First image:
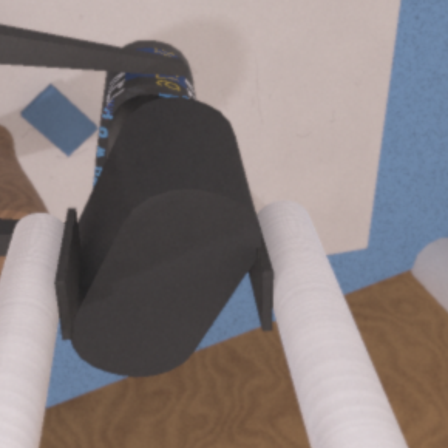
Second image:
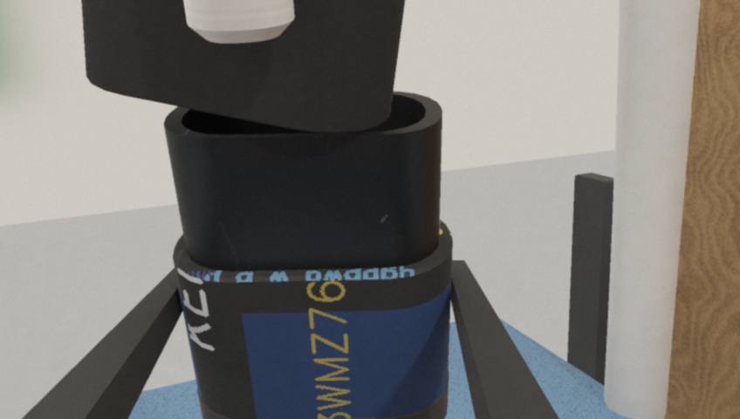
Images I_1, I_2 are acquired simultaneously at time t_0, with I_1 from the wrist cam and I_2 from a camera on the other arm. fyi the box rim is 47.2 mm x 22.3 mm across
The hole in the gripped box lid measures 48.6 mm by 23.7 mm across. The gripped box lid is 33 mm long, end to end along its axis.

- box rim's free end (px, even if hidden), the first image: [144, 220]
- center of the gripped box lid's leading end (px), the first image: [153, 190]
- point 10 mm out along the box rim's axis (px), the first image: [145, 242]
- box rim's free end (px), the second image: [304, 112]
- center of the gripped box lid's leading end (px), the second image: [240, 92]
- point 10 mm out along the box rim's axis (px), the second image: [300, 54]
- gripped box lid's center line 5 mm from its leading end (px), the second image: [241, 62]
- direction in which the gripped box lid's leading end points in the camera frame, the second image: [-0.12, 0.90, 0.42]
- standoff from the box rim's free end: 3.7 mm
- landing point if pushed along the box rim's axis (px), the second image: [242, 112]
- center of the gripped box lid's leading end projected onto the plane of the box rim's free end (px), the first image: [152, 182]
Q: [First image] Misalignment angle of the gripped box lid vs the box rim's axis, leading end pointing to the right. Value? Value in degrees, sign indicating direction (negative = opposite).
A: -1
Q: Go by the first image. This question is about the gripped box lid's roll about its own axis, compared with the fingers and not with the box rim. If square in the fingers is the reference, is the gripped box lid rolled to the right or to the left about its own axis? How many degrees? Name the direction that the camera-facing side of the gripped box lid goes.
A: right, 26°
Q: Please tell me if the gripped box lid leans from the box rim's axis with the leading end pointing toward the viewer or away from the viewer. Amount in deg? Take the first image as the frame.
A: toward, 8°
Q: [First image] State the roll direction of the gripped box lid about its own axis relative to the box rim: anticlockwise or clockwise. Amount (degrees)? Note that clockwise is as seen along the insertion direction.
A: clockwise, 14°
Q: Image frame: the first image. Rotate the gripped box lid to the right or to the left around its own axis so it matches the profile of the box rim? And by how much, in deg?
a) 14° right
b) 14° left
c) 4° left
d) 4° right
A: b
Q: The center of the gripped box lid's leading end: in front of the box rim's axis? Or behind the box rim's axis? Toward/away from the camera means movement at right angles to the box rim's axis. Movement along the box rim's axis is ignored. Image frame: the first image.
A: in front
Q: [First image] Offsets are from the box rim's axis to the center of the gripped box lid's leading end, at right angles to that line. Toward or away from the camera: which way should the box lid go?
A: Away from the camera
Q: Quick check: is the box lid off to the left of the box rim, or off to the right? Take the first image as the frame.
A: It's off to the right.
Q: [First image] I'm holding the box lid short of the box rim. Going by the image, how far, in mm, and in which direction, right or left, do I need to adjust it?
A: 2.3 mm, left
